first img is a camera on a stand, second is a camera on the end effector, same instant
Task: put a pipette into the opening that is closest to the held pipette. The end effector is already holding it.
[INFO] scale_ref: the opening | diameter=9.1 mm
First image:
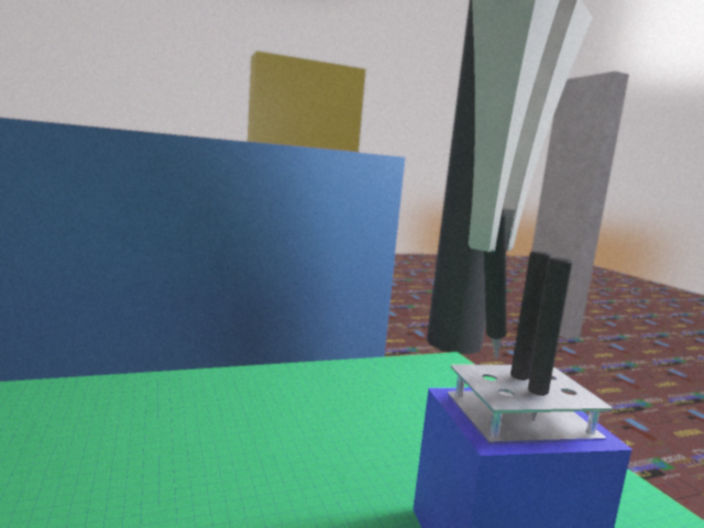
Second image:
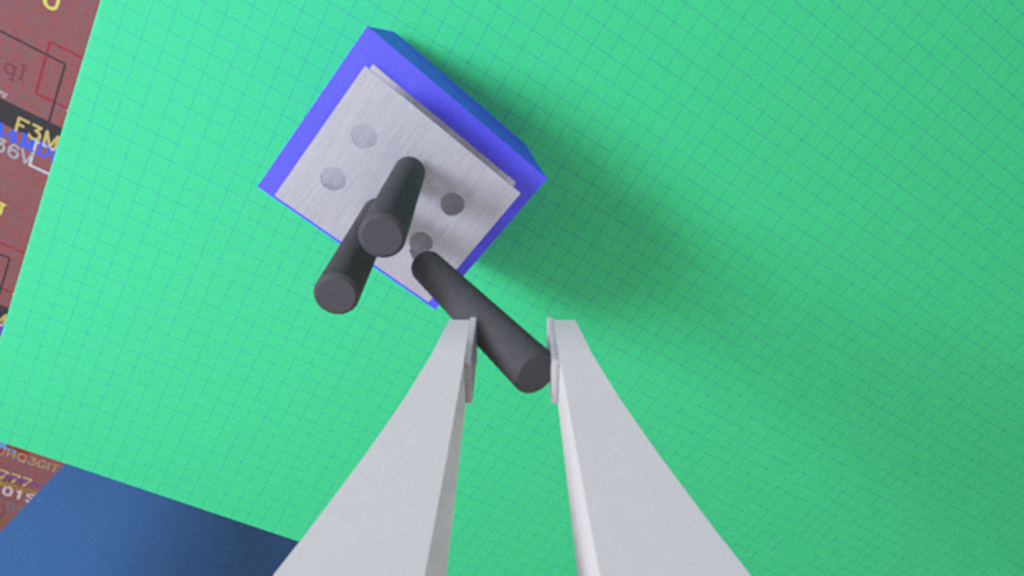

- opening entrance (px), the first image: (489, 377)
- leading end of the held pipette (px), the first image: (496, 358)
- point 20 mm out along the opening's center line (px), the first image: (494, 345)
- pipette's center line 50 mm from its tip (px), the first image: (495, 286)
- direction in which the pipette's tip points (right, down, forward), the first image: [0.15, 0.86, 0.49]
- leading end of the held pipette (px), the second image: (410, 250)
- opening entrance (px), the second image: (421, 243)
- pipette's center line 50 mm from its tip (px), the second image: (463, 301)
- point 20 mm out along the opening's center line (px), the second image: (417, 261)
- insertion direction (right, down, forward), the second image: [-0.08, -0.40, 0.91]
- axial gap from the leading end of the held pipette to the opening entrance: 1.17 cm
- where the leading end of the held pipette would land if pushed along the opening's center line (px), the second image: (413, 240)
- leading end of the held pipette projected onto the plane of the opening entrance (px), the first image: (493, 376)
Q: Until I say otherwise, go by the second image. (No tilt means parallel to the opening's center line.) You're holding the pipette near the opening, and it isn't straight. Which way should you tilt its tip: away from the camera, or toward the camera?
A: toward
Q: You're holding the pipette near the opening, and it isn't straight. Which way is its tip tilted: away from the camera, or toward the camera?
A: away
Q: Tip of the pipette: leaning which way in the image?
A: Left
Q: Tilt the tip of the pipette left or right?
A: Right
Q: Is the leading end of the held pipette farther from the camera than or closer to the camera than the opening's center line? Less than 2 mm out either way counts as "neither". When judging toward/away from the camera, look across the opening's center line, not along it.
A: neither
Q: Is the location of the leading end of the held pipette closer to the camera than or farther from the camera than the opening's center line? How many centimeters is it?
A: closer, 0.04 cm
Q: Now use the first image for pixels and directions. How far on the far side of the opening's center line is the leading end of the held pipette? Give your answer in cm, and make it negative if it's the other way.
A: 0.23
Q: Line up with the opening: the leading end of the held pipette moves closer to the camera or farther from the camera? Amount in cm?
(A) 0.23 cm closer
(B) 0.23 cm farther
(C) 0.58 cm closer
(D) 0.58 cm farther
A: A
